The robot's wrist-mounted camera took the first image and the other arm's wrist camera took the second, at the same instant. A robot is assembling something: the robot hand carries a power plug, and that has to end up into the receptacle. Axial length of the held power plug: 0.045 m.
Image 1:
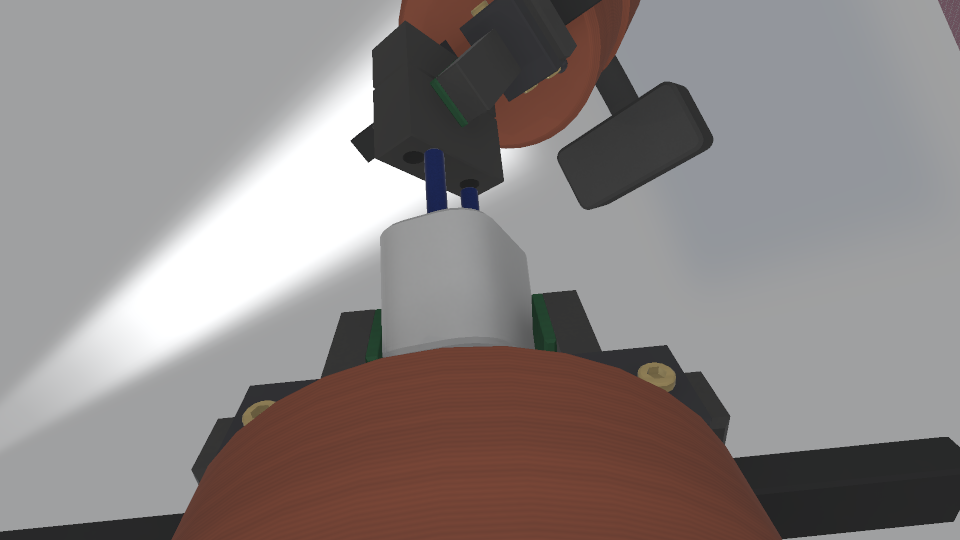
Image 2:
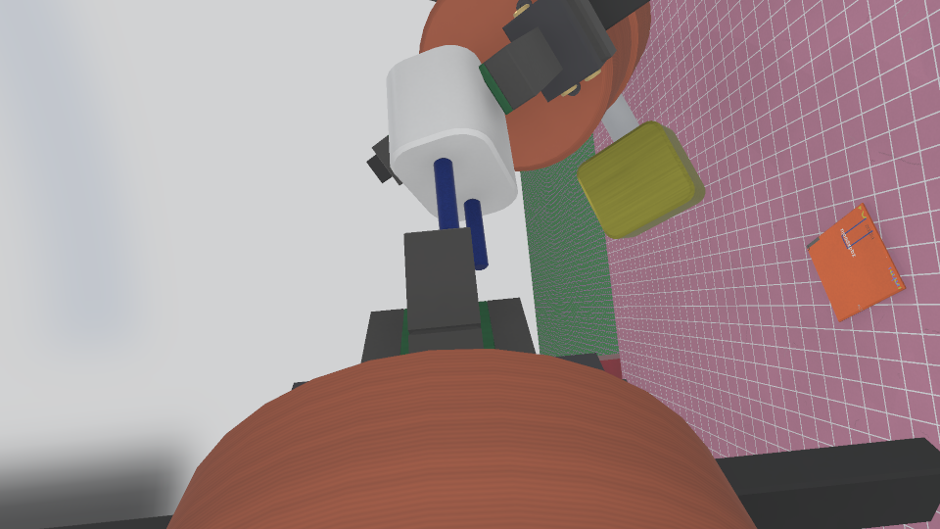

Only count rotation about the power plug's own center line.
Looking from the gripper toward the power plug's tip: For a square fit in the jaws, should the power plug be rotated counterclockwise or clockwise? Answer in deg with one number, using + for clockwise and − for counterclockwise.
21
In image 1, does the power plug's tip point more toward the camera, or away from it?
Away
